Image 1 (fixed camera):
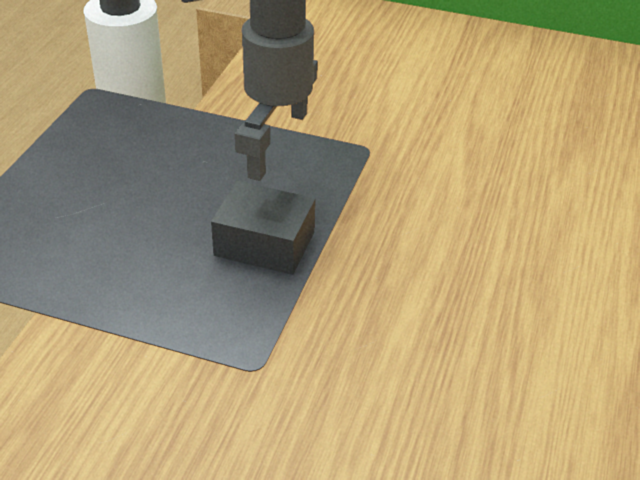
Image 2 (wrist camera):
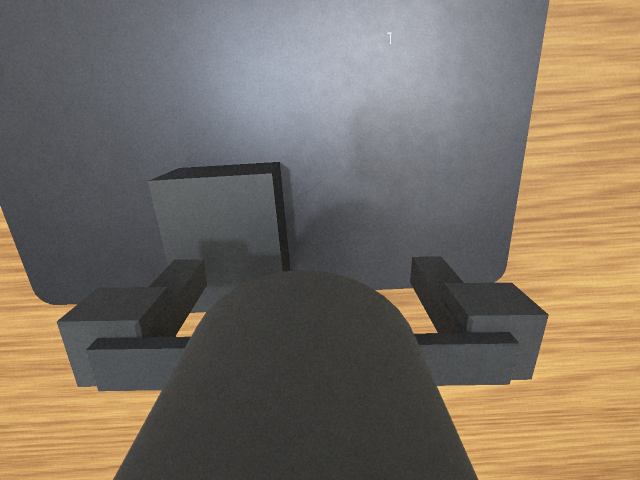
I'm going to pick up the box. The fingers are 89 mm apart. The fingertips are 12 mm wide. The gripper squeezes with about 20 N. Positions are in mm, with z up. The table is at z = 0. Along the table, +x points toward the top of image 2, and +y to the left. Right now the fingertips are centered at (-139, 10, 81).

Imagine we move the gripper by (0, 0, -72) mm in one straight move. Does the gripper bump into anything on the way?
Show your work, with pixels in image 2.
Path of the gripper's tip: (308, 270) to (310, 220)
Height above the table: 81 mm to 8 mm
After 40 mm, a finger hits the box at (227, 248).
Answer: Yes.

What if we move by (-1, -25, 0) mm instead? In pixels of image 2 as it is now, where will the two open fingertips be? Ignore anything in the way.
(263, 273) and (467, 270)

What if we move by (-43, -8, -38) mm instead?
(248, 309) and (401, 307)
